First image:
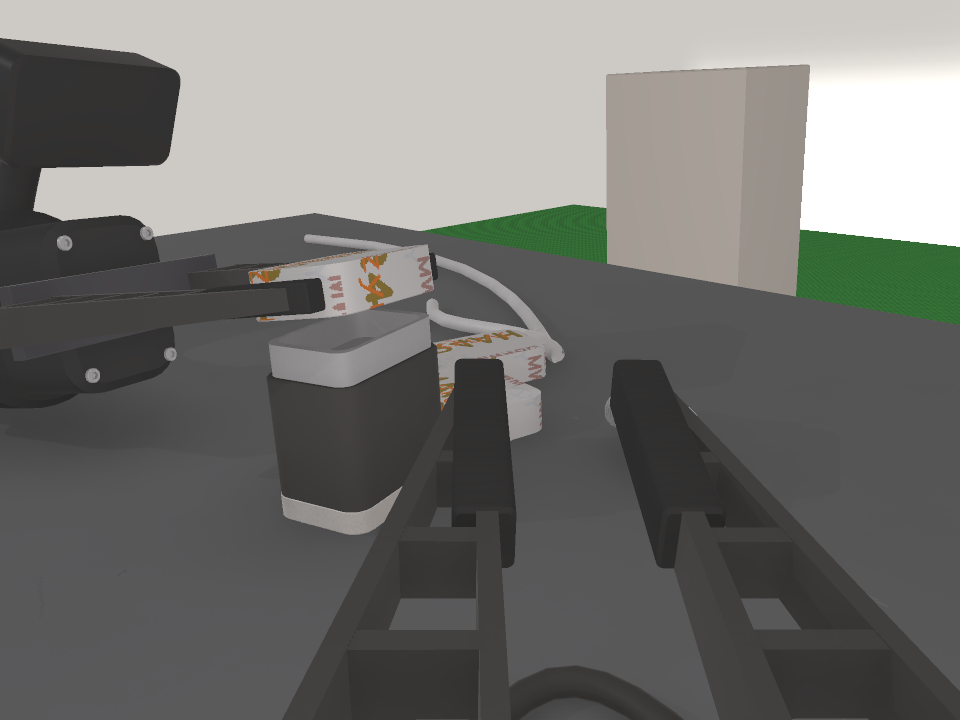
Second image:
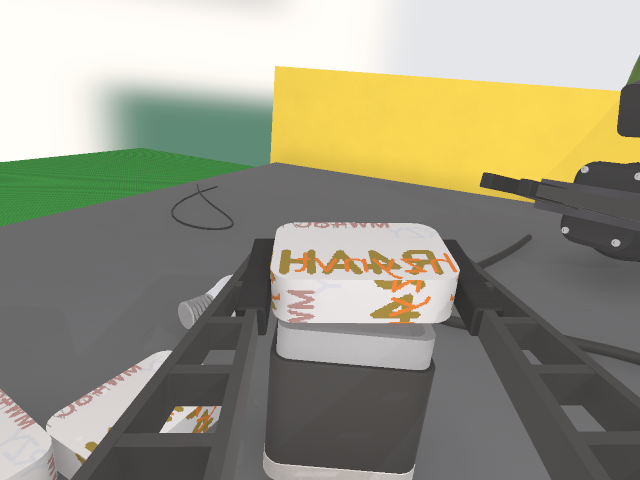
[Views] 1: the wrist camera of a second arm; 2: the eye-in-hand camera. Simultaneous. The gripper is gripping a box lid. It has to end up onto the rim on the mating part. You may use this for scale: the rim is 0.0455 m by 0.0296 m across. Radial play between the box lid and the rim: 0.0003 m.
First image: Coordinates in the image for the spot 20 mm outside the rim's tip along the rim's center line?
[345, 262]
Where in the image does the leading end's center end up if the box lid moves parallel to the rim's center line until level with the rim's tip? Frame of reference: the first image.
[351, 328]
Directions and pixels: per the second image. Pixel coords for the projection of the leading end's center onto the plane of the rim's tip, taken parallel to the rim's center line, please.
[355, 309]
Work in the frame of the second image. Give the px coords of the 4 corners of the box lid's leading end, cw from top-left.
[279, 259], [426, 260], [457, 324], [269, 323]
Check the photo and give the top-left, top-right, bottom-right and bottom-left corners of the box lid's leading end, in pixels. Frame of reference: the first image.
[246, 322], [353, 294], [442, 288], [344, 316]
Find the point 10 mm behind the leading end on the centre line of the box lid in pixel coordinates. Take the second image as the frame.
[359, 259]
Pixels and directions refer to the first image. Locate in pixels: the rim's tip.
[351, 328]
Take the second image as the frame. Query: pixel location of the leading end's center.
[357, 287]
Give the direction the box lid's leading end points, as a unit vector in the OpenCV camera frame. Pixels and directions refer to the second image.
[-0.02, 0.89, 0.45]
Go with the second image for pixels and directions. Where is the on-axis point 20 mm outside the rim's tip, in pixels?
[362, 249]
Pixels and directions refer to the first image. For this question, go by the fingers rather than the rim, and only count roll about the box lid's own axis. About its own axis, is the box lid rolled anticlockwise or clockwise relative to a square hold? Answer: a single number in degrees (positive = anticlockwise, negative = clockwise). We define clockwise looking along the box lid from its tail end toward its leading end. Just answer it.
0
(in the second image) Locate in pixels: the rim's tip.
[354, 309]
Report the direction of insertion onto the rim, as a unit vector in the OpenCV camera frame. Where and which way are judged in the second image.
[-0.09, 0.94, 0.33]
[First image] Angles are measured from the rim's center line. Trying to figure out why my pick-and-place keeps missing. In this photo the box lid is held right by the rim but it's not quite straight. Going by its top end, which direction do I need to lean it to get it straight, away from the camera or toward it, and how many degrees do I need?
Toward the camera, 8°
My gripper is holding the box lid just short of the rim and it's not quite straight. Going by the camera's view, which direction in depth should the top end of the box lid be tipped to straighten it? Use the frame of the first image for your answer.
Toward the camera
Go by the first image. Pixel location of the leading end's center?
[349, 304]
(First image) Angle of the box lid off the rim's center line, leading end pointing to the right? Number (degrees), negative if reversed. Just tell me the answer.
3
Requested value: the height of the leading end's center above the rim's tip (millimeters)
7 mm
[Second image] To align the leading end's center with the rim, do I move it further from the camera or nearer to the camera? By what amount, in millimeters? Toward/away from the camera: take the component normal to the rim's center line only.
0 mm
